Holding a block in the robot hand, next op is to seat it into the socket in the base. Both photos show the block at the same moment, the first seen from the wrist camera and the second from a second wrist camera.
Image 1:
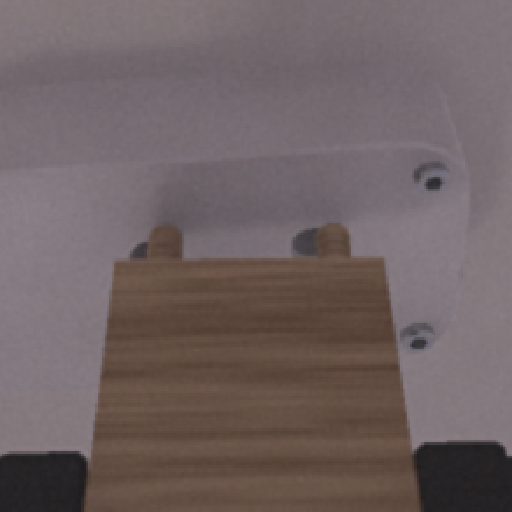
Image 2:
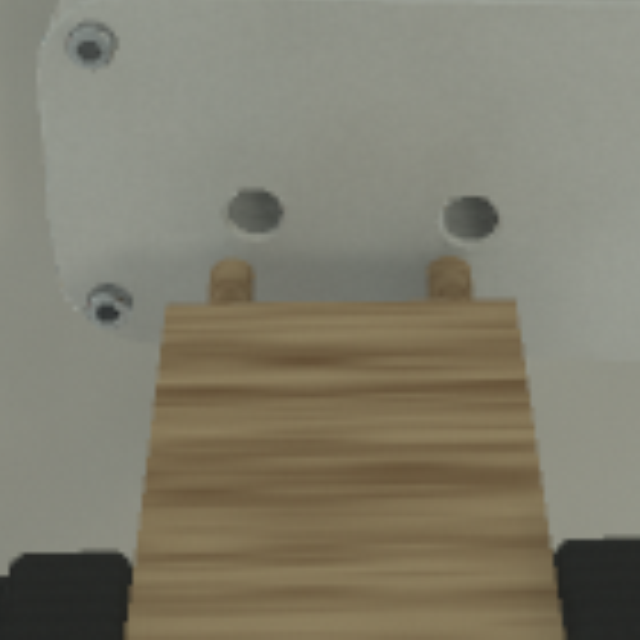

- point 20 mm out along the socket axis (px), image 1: (244, 416)
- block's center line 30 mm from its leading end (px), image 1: (251, 492)
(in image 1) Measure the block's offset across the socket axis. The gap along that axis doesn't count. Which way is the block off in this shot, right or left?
It's off to the right.
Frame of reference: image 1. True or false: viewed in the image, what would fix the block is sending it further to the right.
False
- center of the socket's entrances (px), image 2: (362, 218)
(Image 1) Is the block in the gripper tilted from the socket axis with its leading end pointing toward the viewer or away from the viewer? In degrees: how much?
away, 4°
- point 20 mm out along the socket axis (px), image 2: (351, 405)
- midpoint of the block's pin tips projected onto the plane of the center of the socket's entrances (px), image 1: (248, 224)
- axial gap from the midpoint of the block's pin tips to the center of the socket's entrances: 1.2 mm
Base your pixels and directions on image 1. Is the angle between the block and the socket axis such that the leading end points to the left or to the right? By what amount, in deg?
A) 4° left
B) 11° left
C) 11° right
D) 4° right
D
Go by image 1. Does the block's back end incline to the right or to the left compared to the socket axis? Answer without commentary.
left
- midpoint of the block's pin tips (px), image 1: (249, 233)
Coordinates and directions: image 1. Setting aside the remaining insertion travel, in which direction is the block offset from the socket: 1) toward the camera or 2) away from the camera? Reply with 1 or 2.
1
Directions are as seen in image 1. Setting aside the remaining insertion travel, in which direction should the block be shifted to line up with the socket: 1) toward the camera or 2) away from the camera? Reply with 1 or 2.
2
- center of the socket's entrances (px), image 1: (232, 251)
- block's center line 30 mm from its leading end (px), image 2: (344, 604)
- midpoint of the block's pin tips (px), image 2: (340, 268)
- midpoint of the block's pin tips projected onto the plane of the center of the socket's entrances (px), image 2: (341, 258)
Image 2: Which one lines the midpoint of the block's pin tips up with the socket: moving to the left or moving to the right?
right
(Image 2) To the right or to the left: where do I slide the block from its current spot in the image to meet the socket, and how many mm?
To the right, 1.7 mm
